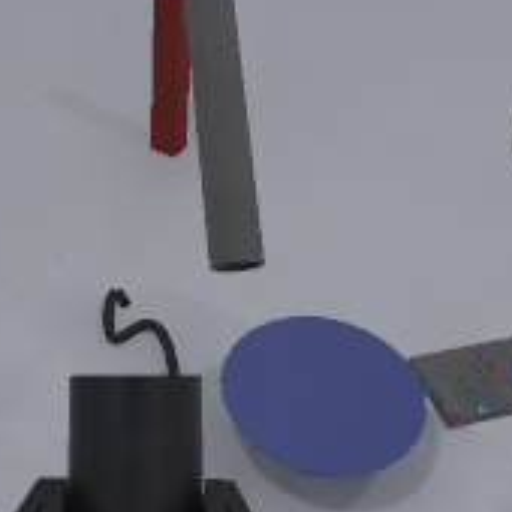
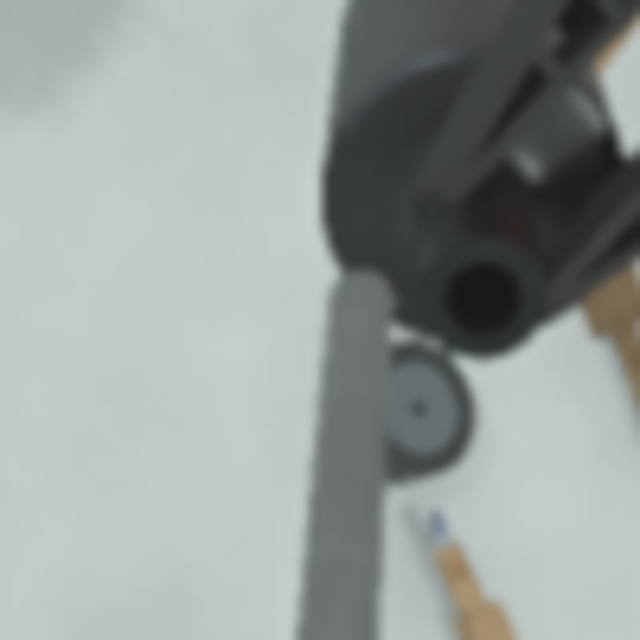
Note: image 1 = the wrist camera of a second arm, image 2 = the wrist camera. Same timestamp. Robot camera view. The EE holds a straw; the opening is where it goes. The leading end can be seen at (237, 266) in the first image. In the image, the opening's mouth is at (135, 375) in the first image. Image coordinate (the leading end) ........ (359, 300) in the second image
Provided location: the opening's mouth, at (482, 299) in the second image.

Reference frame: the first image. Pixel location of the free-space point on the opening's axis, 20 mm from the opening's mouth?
(134, 199)

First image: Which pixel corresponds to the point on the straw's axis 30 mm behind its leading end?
(213, 44)

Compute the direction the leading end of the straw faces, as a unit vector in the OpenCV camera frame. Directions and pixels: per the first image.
[0.07, 0.93, -0.35]

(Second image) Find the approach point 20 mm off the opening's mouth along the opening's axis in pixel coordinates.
(489, 369)

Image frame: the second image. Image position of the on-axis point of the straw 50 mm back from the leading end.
(342, 563)

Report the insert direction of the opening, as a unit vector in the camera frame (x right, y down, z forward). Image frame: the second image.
[0.04, -0.48, 0.88]

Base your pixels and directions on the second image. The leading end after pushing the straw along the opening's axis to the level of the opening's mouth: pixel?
(362, 258)

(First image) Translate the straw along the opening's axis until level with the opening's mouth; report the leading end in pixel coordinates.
(241, 375)

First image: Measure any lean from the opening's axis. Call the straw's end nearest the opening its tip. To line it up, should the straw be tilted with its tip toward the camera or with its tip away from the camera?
Tilt it 4° with its tip away from the camera.

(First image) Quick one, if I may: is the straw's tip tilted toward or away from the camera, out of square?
Toward

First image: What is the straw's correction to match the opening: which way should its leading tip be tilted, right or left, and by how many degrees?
Left, 4 degrees

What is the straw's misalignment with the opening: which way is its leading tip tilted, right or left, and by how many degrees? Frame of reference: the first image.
Right, 4 degrees

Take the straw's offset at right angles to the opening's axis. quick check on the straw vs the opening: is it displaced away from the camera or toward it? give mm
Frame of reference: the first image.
away from the camera, 7.3 mm

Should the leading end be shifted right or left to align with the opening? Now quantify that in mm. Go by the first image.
left, 12.2 mm

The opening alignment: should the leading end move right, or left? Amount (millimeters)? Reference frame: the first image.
left, 12.2 mm
